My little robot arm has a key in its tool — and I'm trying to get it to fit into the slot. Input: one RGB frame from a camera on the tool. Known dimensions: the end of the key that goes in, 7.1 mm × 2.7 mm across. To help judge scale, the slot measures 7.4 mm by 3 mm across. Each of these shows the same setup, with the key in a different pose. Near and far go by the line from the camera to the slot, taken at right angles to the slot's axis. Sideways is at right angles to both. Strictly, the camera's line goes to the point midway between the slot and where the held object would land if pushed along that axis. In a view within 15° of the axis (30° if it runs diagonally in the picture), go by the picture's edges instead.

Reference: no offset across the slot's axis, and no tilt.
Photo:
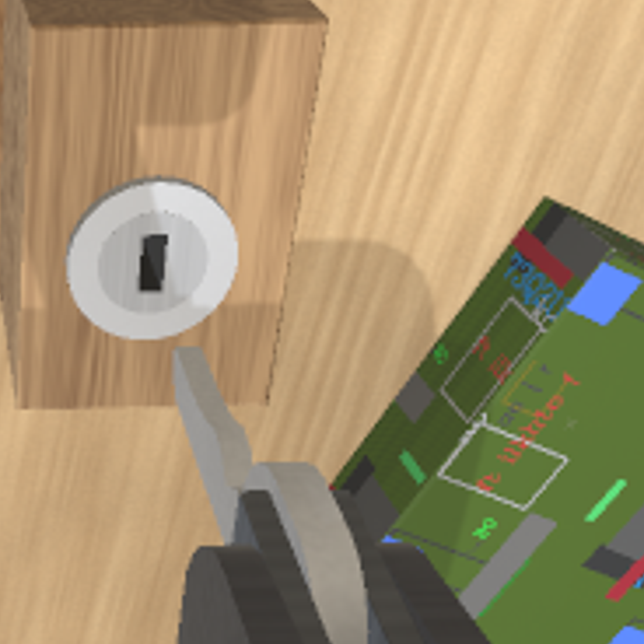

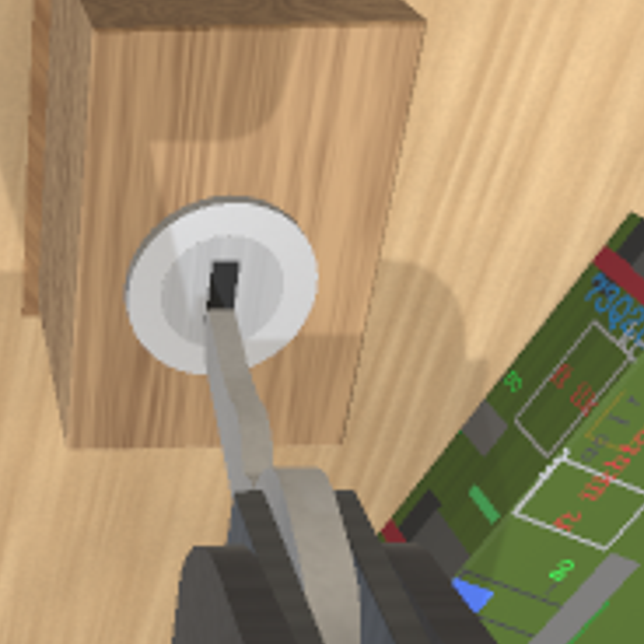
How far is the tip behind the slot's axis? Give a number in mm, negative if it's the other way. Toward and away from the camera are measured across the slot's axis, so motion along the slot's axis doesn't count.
-1.1
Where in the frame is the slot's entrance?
(222, 292)
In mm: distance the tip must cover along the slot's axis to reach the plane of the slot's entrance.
6.9 mm

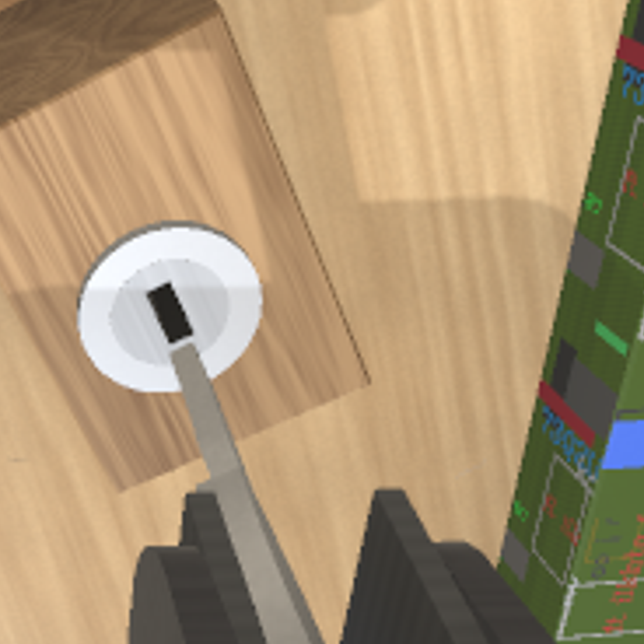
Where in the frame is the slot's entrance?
(169, 313)
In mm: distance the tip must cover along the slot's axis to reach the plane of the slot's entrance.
9.7 mm

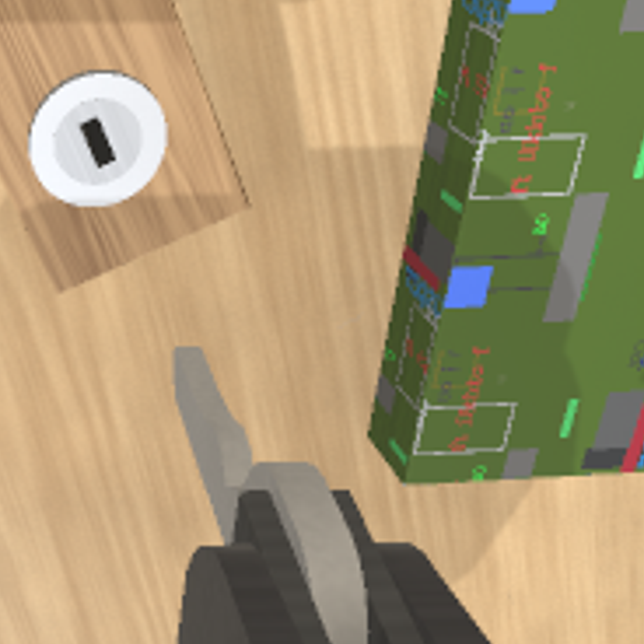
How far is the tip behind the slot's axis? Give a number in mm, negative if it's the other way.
-1.1
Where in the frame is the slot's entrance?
(97, 142)
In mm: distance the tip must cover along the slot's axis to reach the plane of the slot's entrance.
68.8 mm

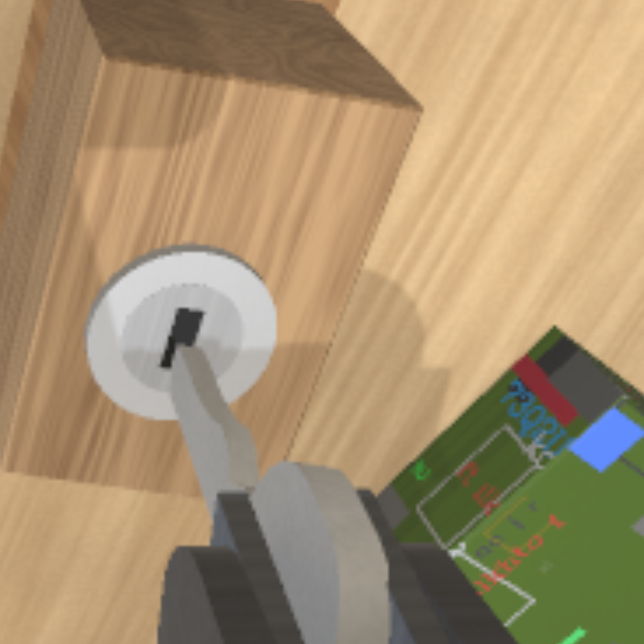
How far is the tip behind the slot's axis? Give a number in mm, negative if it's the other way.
+0.1
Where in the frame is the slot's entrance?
(181, 339)
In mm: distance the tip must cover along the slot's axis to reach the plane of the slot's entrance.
3.3 mm

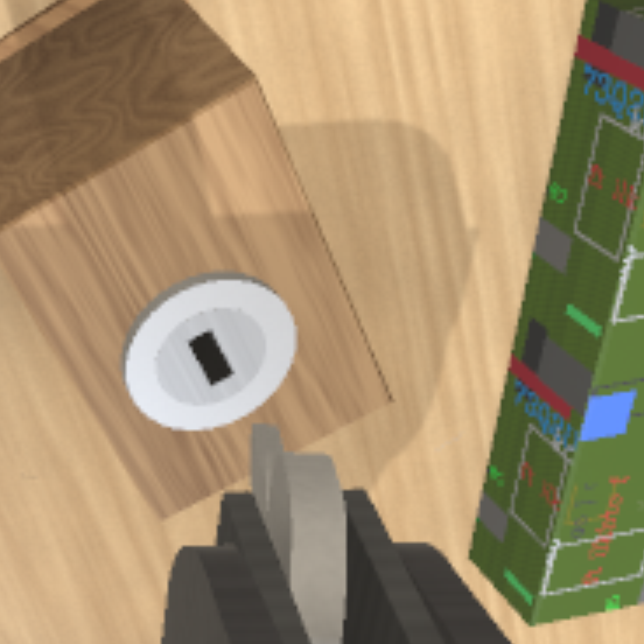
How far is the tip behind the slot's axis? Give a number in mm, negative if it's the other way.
+1.3
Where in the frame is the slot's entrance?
(210, 357)
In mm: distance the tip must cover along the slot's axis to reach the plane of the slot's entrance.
14.8 mm

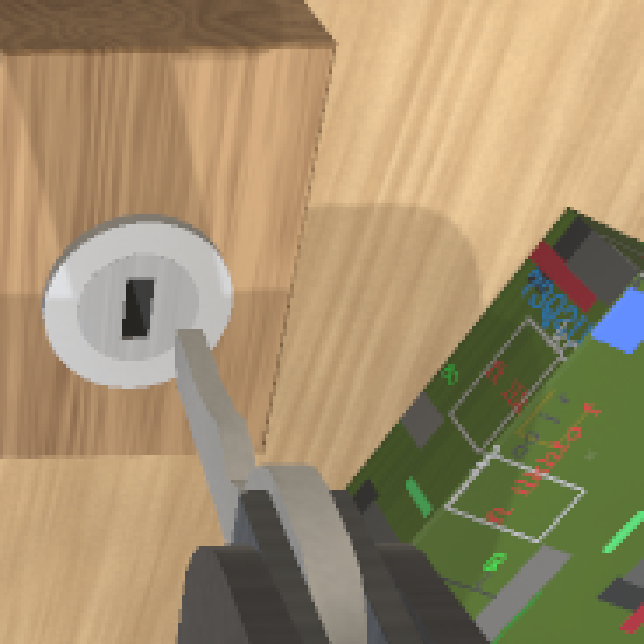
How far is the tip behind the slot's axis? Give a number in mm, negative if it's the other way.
+1.7
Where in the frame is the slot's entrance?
(138, 308)
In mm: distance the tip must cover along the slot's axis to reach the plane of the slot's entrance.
6.2 mm

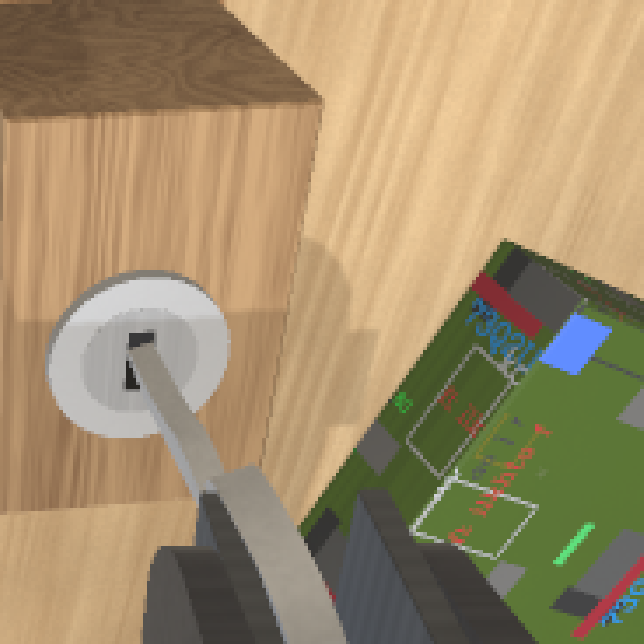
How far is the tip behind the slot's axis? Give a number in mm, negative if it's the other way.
-4.3
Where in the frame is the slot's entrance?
(139, 361)
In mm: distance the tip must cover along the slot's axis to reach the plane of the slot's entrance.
5.5 mm
